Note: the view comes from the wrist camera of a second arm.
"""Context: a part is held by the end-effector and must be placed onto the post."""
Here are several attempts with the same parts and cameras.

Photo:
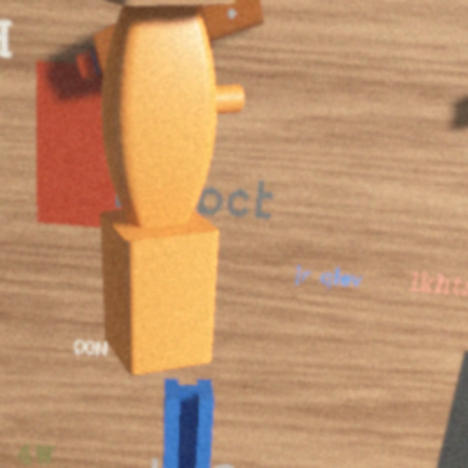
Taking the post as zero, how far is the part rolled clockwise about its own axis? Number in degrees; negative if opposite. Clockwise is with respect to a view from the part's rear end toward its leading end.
-20
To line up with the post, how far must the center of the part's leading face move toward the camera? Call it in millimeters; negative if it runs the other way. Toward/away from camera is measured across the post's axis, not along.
-2

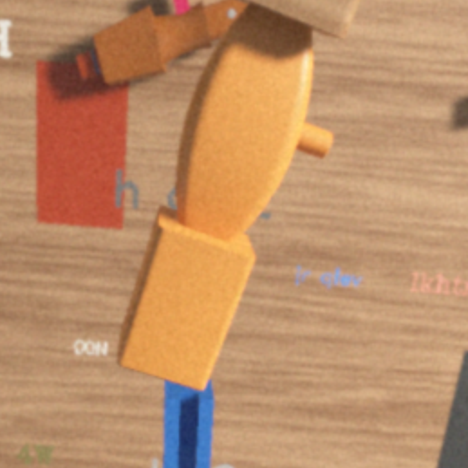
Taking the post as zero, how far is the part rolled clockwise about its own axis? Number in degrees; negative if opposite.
+1
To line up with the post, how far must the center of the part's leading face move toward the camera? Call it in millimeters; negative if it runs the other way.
-6

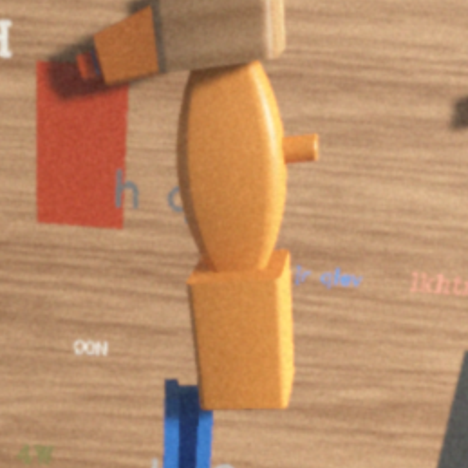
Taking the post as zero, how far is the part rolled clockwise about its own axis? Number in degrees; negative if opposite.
+13
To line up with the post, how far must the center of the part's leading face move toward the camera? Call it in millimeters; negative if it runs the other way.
-2
